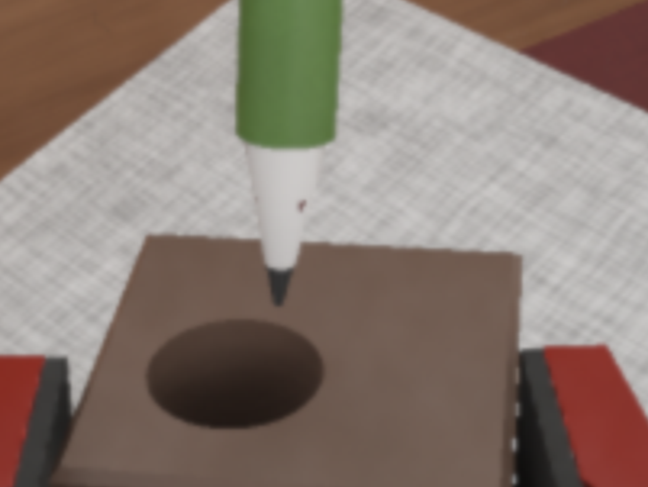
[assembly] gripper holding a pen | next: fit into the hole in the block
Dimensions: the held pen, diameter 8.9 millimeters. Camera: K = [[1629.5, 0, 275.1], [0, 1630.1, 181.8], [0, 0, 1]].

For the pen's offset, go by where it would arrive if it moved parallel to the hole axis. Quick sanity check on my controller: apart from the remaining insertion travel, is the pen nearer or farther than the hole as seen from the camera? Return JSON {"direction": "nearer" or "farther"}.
{"direction": "farther"}
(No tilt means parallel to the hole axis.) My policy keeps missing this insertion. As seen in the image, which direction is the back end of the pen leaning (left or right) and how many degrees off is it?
Right, 4.7 degrees
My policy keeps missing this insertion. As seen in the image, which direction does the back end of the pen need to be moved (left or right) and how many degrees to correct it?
Left, 4.7 degrees
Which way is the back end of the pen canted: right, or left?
It's canted right.
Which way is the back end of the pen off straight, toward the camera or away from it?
Away from the camera, by 9.3°.
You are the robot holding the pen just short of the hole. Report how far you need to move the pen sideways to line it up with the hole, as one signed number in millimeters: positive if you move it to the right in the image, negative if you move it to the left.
-4.2 mm
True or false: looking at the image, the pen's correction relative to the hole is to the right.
False
